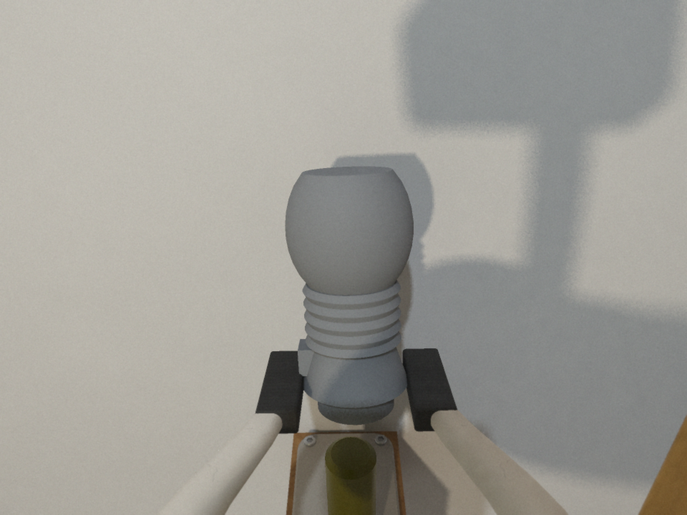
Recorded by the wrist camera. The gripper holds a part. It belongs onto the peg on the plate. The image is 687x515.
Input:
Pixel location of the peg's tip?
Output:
(350, 453)

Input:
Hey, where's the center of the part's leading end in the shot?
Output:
(355, 404)

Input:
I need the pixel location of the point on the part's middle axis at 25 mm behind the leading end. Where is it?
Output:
(353, 327)

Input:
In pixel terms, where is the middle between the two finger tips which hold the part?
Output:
(354, 359)

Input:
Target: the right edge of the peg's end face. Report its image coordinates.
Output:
(370, 452)

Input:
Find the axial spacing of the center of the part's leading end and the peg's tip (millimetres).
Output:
22.2

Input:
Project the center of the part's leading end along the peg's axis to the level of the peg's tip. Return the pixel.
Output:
(356, 453)

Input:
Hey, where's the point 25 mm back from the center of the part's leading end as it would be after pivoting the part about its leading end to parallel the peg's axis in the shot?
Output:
(355, 340)

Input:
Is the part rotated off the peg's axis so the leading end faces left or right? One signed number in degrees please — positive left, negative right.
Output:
-1

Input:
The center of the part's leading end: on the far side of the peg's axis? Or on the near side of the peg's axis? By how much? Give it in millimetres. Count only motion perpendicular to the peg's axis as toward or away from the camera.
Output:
0.2 mm to the near side

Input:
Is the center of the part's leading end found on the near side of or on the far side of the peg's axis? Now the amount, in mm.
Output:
0.2 mm to the near side

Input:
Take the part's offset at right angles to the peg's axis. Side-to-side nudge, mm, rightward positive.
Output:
-1.9 mm

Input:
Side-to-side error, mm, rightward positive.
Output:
1.9 mm

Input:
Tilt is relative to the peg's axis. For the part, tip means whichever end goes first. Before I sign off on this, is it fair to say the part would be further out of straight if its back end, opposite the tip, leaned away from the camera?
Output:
Yes

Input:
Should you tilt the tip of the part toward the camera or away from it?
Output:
away
